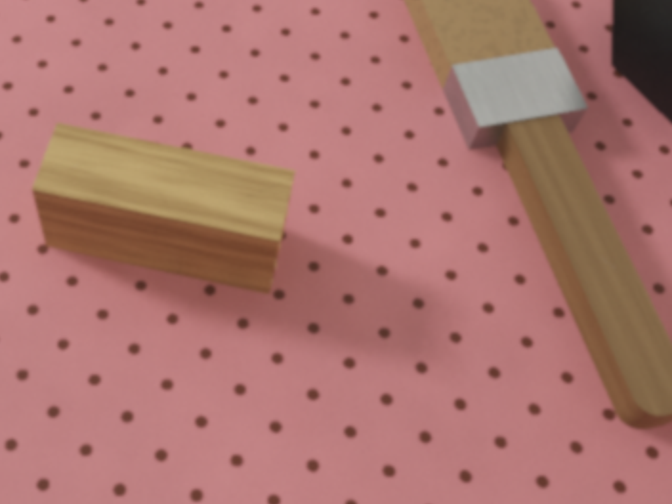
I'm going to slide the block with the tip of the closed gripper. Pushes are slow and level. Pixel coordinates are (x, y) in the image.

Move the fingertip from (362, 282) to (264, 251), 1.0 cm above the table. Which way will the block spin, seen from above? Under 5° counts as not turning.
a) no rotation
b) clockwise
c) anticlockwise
a
